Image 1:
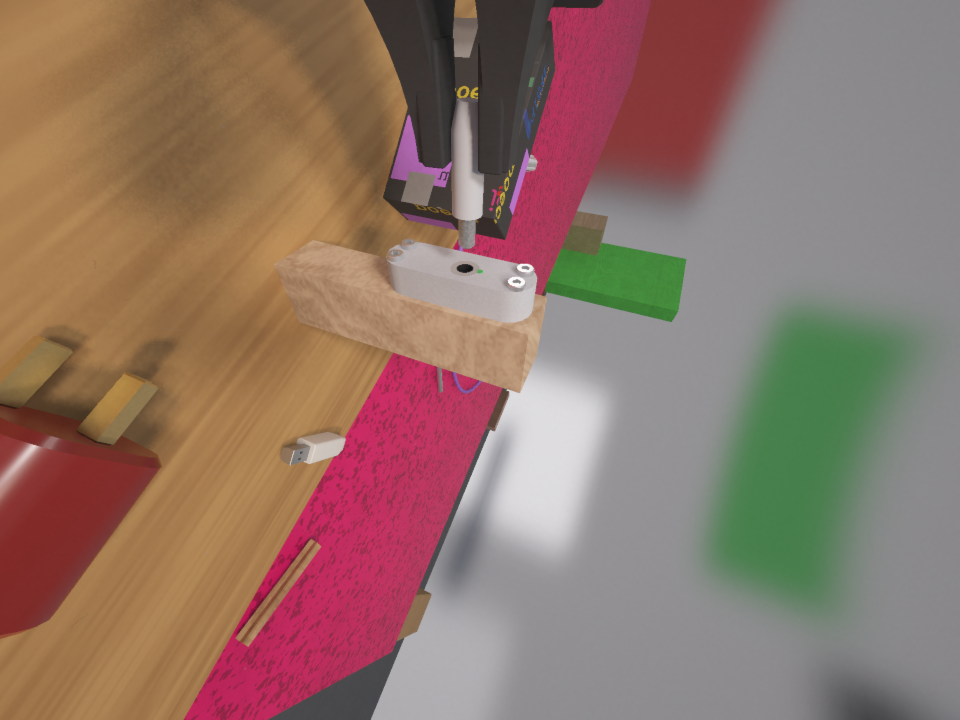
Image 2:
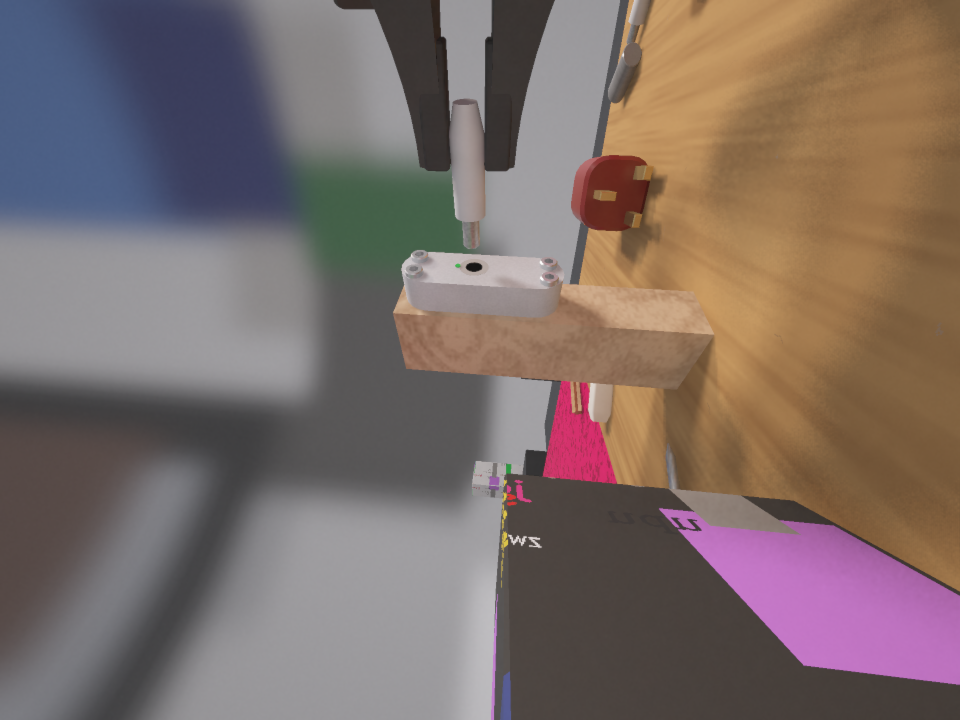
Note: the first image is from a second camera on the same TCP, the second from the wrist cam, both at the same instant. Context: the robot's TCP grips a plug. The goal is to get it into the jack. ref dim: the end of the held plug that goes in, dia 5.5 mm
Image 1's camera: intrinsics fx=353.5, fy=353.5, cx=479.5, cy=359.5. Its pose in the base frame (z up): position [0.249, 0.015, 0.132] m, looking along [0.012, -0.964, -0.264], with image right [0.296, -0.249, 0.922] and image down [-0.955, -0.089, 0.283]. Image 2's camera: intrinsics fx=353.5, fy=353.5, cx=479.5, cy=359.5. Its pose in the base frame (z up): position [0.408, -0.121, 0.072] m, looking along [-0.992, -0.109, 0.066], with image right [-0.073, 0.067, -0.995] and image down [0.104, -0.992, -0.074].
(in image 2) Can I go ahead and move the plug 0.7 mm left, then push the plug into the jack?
No. That move goes the wrong way. Shift the plug 0.7 mm right. Then push it straight in.
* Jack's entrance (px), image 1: (464, 268)
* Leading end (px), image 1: (466, 246)
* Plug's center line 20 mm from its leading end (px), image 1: (467, 183)
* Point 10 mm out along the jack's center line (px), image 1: (464, 241)
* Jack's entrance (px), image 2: (474, 267)
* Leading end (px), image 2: (471, 246)
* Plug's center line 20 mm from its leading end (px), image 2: (468, 185)
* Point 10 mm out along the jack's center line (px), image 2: (473, 241)
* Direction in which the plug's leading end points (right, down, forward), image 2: [0.03, 0.66, 0.75]
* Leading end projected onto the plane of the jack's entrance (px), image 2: (472, 267)
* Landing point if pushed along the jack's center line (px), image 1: (467, 268)
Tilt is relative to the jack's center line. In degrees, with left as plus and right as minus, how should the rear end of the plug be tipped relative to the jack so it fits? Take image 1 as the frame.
+2°
